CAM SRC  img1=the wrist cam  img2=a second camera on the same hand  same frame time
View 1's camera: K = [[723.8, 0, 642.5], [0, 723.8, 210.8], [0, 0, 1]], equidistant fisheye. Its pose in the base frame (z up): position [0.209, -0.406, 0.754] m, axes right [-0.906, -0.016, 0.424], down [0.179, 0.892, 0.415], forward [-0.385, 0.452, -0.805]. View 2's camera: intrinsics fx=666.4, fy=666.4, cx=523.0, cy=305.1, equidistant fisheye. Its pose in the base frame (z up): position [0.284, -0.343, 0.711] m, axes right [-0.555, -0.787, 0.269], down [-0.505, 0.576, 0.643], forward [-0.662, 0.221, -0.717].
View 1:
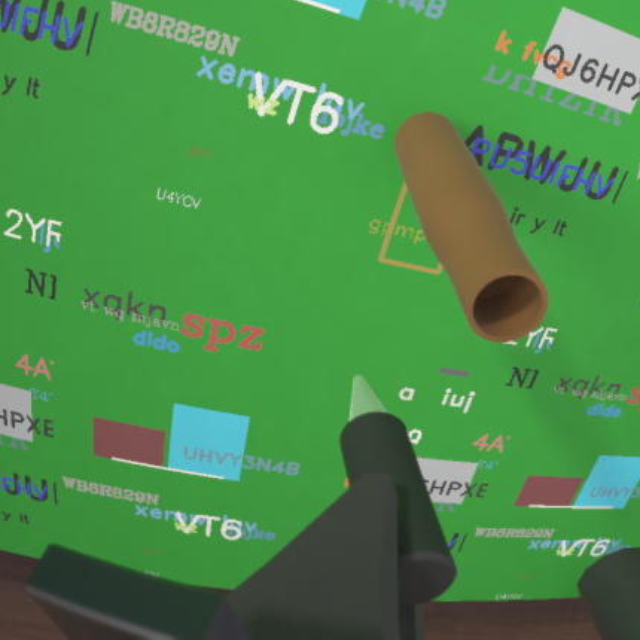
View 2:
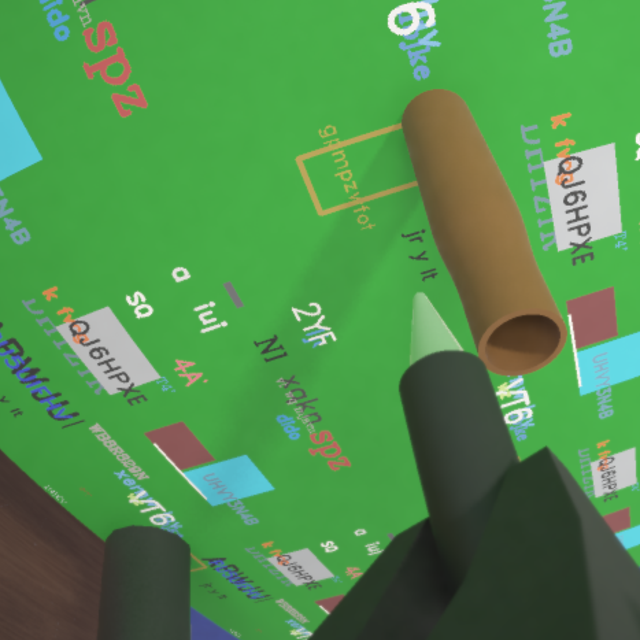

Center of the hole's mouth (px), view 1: (508, 306)
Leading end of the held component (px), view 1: (358, 378)
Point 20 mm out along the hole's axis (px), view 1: (531, 351)
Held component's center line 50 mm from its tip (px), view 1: (404, 543)
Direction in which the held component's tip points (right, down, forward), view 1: [-0.46, -0.41, 0.79]
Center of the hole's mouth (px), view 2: (523, 343)
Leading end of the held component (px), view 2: (419, 296)
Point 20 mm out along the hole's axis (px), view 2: (548, 406)
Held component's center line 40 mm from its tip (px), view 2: (472, 479)
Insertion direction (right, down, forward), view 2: [-0.27, -0.64, 0.72]
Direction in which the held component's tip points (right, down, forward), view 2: [-0.29, -0.66, 0.69]
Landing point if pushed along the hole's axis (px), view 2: (408, 249)
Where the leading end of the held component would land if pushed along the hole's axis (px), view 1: (351, 342)
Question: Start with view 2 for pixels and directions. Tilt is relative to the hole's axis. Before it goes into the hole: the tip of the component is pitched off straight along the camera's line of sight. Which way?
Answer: Toward the lens
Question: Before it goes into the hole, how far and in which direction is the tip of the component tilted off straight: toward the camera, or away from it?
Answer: 2° toward the camera
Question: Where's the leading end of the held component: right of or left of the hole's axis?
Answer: Left
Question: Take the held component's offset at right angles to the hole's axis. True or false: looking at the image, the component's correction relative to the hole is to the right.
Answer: True
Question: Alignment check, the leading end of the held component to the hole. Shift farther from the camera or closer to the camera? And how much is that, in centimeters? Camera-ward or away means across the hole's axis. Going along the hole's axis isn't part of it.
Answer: Farther, 3.68 cm
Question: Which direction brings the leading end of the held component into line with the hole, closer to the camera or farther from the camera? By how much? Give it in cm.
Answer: Farther, 3.68 cm
